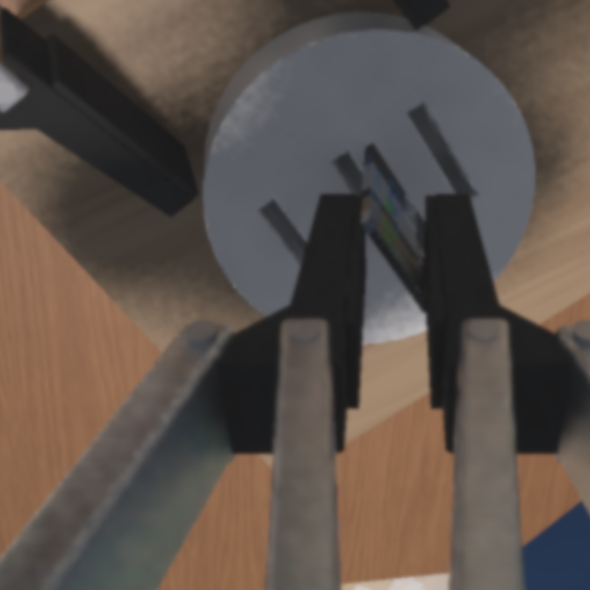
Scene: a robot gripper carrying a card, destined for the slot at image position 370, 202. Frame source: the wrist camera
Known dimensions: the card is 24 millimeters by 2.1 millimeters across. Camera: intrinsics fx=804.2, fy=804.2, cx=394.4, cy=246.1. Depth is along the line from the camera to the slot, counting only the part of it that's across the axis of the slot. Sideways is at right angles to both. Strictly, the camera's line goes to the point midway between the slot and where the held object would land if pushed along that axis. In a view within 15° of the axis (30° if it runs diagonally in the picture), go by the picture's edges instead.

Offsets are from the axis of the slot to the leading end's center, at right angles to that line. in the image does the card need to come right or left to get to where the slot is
left
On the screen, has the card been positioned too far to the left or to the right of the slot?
It has been positioned too far to the right.
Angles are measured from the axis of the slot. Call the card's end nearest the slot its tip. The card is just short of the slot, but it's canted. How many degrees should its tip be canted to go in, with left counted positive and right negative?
+14°
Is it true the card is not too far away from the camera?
Yes
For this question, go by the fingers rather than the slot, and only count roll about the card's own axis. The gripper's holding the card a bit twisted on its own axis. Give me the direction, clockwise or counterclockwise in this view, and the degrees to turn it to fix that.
Clockwise, 30°
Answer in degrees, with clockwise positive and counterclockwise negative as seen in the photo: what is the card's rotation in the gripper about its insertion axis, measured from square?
-30°
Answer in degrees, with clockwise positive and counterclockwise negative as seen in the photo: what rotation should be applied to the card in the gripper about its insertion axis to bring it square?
+30°
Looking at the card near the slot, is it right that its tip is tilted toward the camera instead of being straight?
Yes
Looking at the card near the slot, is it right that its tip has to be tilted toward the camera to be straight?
No
